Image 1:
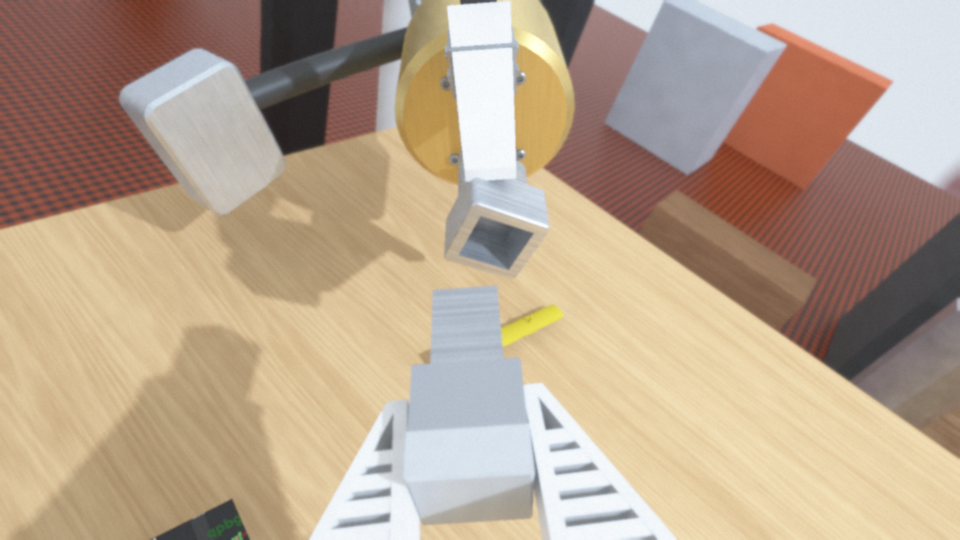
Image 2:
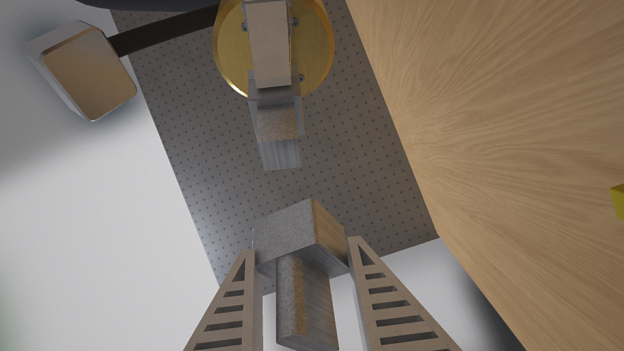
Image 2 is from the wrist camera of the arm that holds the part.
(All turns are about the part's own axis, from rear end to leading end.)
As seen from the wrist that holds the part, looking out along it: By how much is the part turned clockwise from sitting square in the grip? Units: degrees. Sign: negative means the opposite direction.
-27

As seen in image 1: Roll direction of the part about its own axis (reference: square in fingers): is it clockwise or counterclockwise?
clockwise

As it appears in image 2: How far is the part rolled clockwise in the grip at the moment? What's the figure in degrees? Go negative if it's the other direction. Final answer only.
-27
